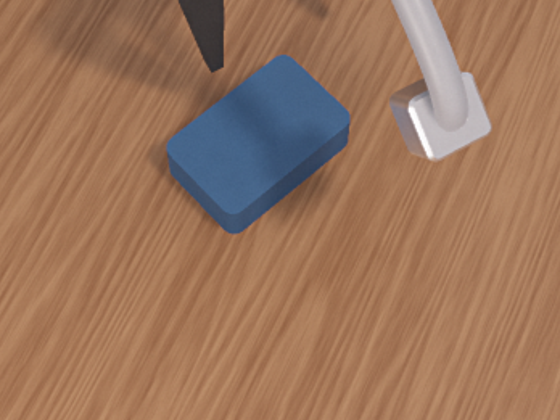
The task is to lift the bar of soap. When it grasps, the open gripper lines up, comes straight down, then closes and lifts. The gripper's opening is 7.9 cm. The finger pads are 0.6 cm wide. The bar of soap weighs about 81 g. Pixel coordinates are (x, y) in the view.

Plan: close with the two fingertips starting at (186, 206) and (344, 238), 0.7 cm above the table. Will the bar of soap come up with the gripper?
No
